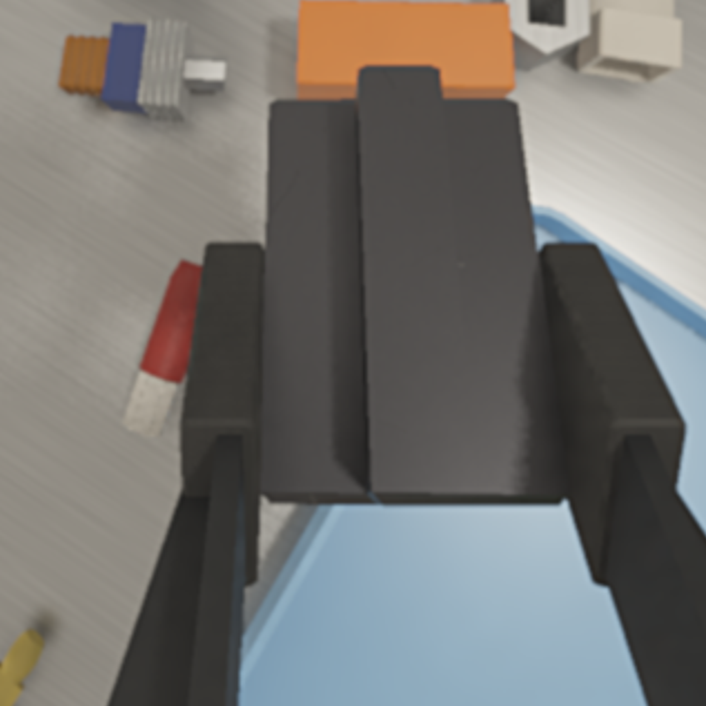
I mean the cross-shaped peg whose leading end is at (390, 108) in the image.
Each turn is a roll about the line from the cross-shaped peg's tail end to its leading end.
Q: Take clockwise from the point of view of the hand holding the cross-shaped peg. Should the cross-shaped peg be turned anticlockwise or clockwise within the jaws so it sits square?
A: clockwise
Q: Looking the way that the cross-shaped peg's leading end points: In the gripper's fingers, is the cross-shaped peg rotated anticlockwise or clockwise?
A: anticlockwise
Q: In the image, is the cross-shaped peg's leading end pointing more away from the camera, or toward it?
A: away
